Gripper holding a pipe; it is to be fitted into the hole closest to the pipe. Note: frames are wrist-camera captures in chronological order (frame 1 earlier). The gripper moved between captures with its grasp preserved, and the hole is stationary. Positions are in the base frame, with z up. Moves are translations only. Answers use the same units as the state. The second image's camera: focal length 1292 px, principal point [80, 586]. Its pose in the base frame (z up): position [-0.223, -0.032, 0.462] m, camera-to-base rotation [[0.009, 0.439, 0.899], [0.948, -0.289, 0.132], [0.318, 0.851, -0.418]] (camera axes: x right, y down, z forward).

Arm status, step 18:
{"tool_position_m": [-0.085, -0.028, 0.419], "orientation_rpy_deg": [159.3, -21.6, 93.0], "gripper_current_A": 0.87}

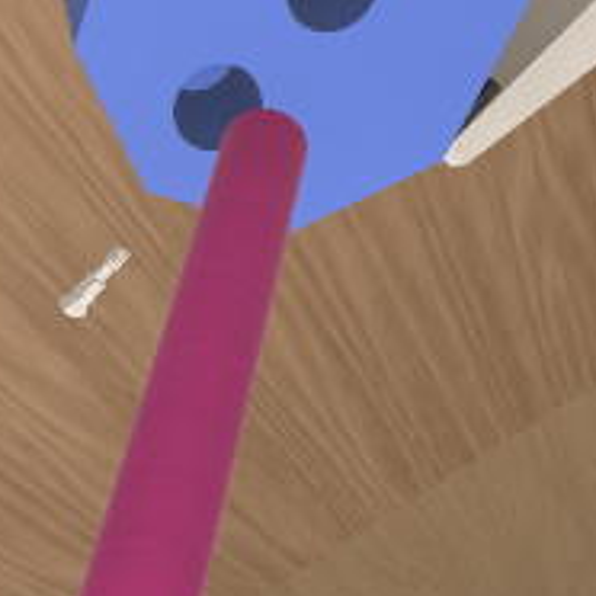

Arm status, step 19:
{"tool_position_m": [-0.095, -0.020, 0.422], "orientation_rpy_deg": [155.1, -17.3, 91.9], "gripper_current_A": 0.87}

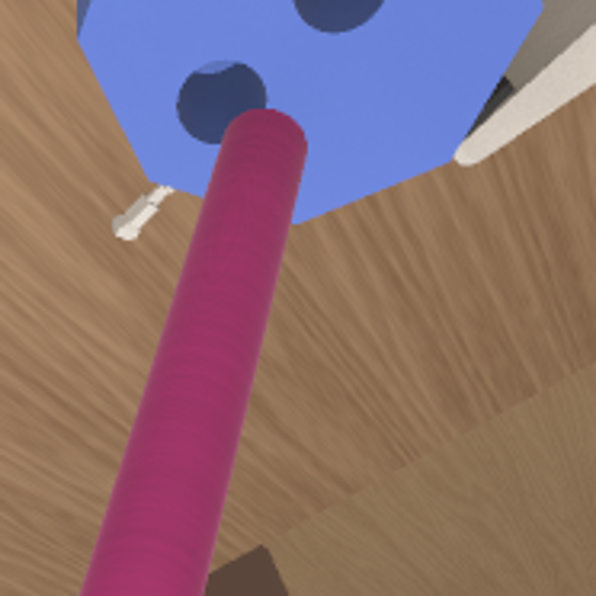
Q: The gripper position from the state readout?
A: [-0.095, -0.020, 0.422]
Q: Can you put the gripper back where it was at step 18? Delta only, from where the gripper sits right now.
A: [0.010, -0.008, -0.003]
